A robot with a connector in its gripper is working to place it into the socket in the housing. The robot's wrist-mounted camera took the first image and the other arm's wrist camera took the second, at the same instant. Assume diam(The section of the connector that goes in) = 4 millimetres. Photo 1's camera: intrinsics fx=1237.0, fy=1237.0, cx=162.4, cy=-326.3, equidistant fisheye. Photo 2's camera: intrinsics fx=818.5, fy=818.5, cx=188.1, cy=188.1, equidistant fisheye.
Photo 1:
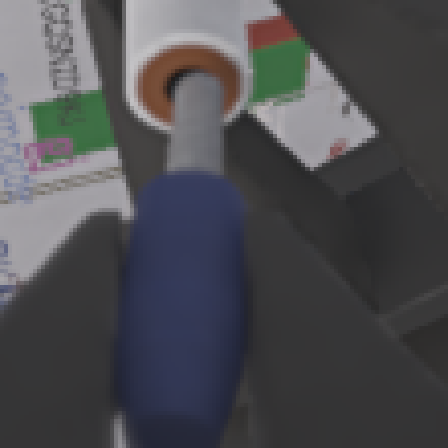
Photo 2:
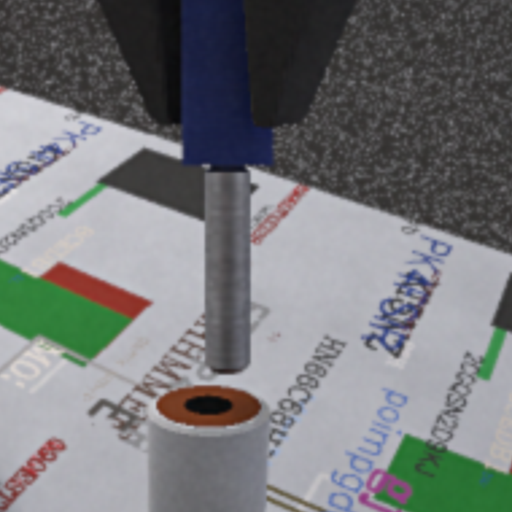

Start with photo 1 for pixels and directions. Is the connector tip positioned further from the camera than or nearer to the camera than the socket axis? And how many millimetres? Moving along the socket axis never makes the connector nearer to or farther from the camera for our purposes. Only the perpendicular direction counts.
Nearer, 1.6 mm
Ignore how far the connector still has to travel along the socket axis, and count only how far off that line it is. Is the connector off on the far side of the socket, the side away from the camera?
No
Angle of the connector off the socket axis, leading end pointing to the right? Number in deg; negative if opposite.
4.3
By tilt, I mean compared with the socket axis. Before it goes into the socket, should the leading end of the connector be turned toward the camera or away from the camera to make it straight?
toward
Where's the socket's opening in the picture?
(189, 87)
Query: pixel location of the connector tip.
(200, 91)
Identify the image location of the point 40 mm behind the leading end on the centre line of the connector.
(172, 433)
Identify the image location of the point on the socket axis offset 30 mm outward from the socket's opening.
(205, 341)
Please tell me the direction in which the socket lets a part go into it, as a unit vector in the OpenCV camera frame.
[-0.02, -0.28, 0.96]
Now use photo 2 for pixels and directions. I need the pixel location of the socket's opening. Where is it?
(208, 405)
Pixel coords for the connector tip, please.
(227, 370)
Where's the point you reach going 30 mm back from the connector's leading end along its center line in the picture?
(227, 27)
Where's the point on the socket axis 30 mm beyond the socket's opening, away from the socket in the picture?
(213, 57)
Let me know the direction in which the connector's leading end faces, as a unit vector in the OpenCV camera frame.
[0.00, 1.00, 0.01]
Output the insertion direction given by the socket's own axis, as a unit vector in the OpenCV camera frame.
[-0.01, 0.99, 0.15]
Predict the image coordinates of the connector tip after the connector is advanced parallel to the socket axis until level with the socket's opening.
(226, 401)
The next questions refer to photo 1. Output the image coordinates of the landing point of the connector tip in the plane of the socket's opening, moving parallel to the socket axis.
(198, 71)
